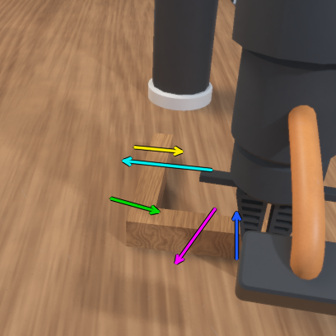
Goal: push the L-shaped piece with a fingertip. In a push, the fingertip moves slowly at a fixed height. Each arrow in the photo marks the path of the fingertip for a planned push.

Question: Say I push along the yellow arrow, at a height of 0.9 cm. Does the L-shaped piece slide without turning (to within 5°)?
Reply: No
